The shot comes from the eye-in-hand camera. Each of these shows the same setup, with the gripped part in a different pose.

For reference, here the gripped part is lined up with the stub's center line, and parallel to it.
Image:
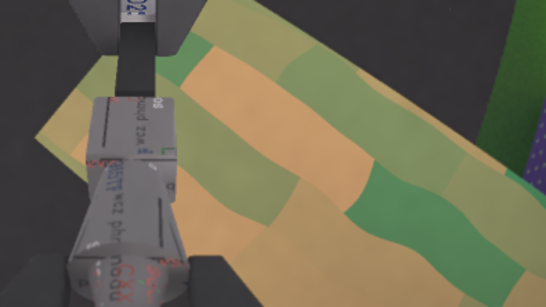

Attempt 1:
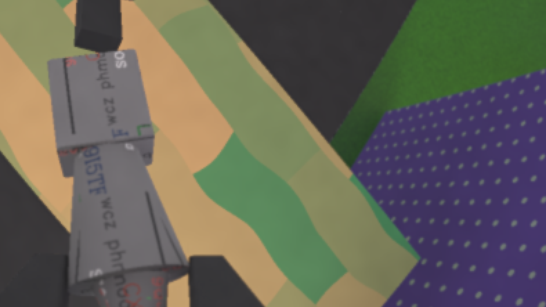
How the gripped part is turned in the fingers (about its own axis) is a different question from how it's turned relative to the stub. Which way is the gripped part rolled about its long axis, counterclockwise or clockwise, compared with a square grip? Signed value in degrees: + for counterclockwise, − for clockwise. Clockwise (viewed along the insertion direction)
-2

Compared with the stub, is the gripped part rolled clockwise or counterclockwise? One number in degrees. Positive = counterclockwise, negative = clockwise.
22

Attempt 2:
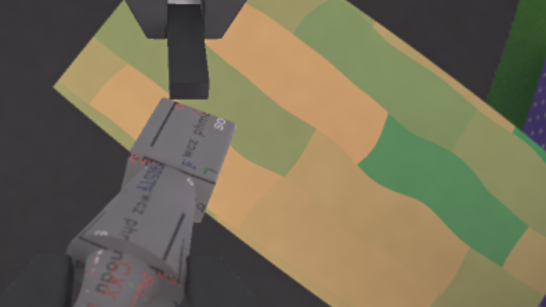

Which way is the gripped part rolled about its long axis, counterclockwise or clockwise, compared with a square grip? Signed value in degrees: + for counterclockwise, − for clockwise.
-12

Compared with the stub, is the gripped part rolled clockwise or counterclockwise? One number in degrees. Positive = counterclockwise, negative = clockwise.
-10
